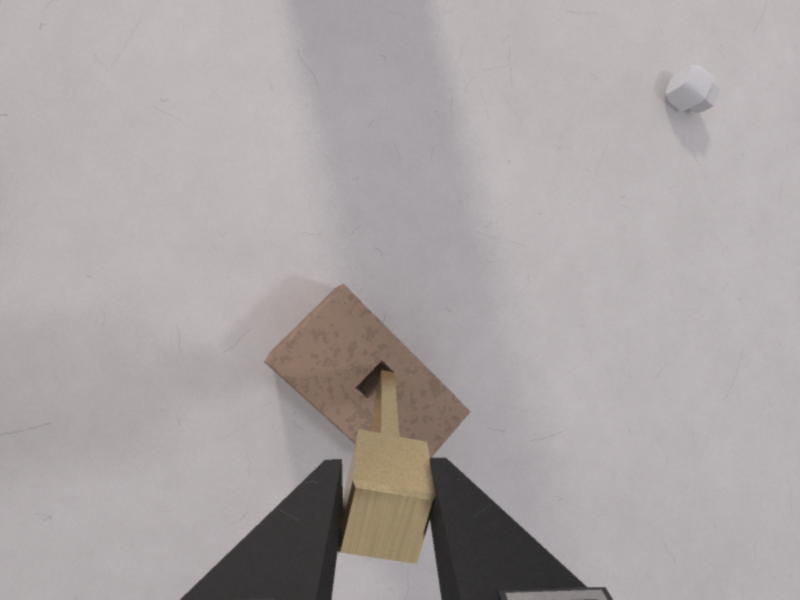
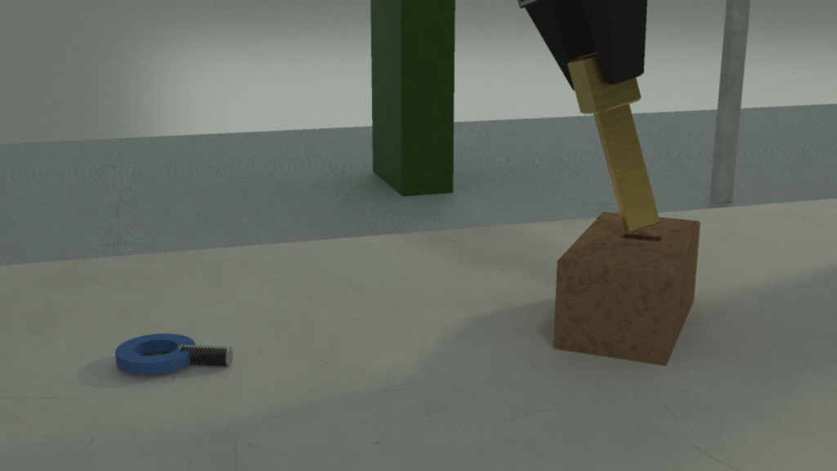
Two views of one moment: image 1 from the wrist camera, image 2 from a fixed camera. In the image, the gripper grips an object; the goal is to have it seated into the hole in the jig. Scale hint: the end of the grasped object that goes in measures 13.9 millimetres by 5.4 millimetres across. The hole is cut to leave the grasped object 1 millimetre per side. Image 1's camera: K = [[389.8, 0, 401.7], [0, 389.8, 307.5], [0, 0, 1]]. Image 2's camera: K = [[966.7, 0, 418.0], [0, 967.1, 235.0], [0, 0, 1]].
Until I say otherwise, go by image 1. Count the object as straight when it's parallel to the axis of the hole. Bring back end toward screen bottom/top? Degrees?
Toward screen top, 13°

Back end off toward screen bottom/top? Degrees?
Toward screen bottom, 13°

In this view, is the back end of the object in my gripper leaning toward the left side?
Yes

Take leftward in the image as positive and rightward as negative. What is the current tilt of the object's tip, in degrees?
-12°

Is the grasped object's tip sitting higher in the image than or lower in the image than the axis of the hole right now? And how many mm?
lower, 2 mm

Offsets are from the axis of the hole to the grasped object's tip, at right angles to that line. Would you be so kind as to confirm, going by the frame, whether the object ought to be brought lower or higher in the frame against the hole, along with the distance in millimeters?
Higher, 2 mm

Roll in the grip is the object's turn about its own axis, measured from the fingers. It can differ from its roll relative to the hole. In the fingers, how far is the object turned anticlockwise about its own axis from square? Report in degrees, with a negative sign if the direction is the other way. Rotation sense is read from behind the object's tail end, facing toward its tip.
-12

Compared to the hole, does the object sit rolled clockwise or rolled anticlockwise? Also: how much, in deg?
anticlockwise, 34 degrees
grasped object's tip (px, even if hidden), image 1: (384, 386)
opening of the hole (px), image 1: (375, 379)
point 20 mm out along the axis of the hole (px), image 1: (385, 389)
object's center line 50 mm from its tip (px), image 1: (385, 460)
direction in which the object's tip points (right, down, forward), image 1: [-0.05, -0.23, 0.97]
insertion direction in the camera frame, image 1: [-0.26, 0.00, 0.97]
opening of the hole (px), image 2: (641, 237)
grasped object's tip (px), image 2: (642, 227)
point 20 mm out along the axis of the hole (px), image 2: (644, 191)
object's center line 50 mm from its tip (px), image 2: (612, 111)
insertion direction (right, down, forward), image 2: [0.00, 0.96, 0.27]
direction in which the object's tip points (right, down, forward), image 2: [0.29, 0.95, 0.16]
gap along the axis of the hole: 5 mm
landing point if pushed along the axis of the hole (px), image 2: (641, 239)
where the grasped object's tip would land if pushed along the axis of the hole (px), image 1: (381, 384)
